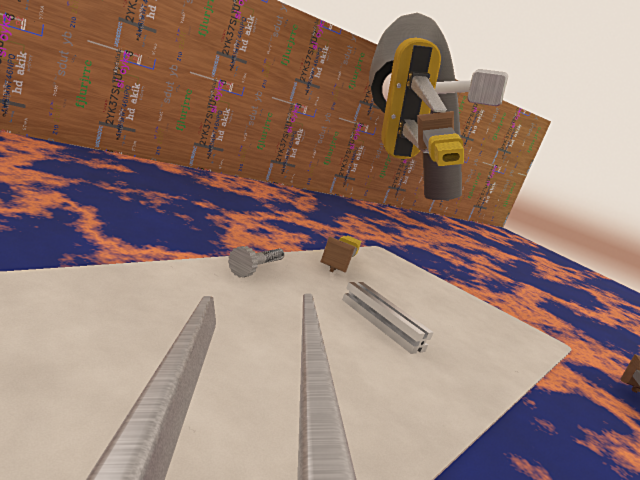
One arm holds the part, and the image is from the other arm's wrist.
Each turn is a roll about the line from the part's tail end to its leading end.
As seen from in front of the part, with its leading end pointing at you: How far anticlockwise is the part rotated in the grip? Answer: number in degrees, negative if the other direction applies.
13
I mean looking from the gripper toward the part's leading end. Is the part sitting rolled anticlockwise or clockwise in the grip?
clockwise
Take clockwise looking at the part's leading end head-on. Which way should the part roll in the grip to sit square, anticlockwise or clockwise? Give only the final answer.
clockwise
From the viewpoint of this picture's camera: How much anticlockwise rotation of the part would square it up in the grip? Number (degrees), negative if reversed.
-13
